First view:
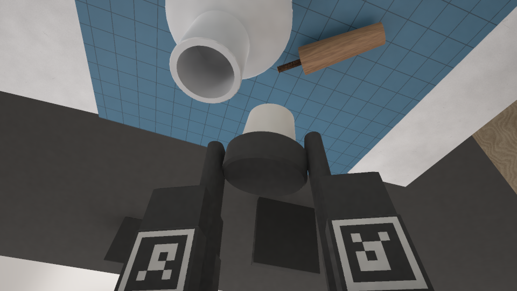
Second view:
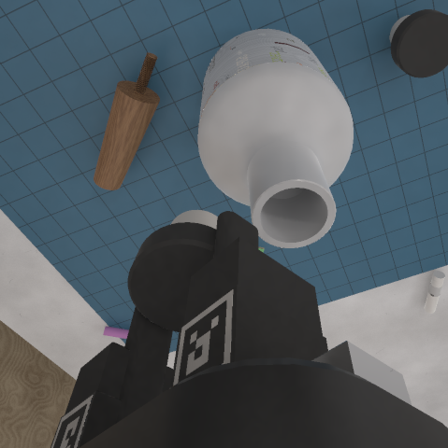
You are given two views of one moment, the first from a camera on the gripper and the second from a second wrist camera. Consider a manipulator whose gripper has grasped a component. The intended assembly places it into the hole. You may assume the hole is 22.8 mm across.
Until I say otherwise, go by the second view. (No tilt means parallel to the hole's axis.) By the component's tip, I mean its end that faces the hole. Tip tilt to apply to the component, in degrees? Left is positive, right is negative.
+3°
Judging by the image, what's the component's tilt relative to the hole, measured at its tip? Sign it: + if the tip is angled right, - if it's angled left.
3°
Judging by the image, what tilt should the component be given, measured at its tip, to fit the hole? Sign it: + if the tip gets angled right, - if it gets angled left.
-3°
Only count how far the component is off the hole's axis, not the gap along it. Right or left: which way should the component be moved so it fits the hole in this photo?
right
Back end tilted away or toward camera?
toward
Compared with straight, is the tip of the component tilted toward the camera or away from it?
The tip is tilted 9° away from the camera.
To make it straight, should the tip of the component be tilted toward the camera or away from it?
The tip should be tilted 9° toward the camera.
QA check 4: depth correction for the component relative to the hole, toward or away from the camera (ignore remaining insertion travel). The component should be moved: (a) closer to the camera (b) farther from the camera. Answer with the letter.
a
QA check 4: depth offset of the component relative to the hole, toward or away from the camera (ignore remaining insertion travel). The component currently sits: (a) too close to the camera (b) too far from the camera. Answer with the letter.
b
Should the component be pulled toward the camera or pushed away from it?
pulled
